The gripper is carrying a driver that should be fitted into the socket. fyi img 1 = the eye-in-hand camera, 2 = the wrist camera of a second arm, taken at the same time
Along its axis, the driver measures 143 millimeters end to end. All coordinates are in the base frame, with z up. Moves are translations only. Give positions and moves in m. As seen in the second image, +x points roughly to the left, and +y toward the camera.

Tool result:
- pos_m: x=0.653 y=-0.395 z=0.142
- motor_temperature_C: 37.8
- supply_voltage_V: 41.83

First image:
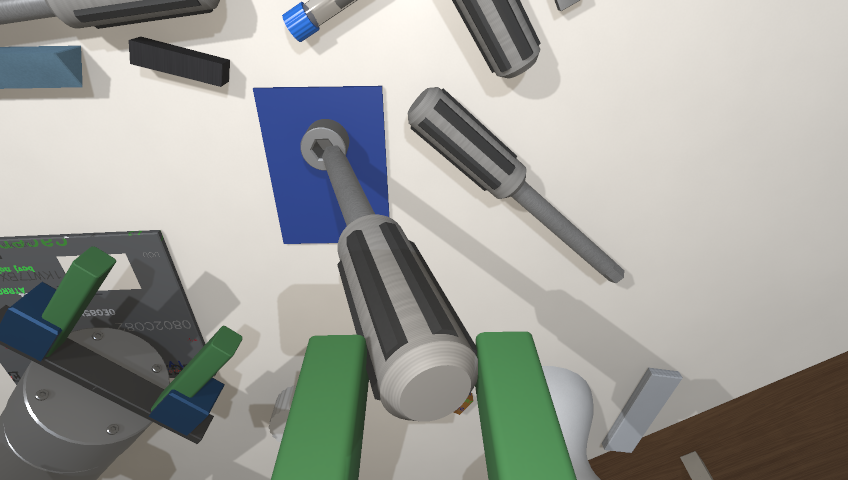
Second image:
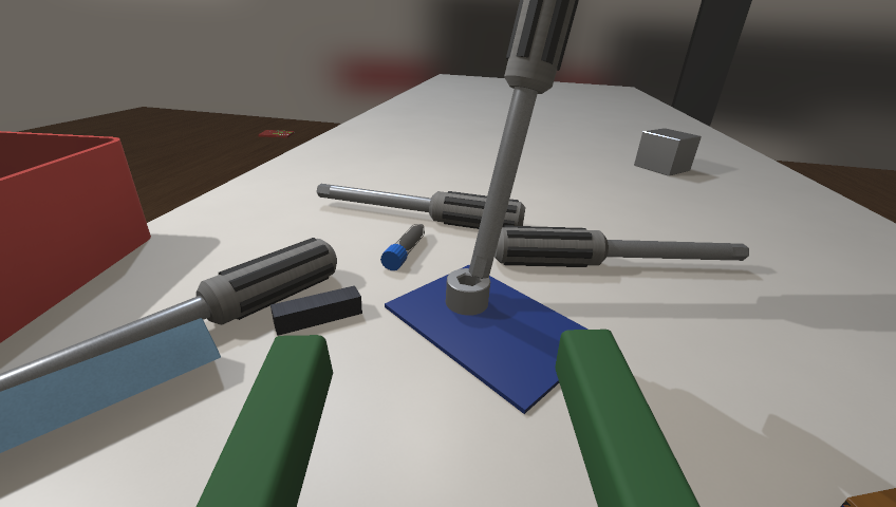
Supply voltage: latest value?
41.83 V
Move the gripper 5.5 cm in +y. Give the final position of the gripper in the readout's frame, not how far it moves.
x=0.653 y=-0.340 z=0.142
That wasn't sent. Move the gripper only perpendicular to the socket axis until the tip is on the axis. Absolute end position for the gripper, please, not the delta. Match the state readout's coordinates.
x=0.657 y=-0.393 z=0.142
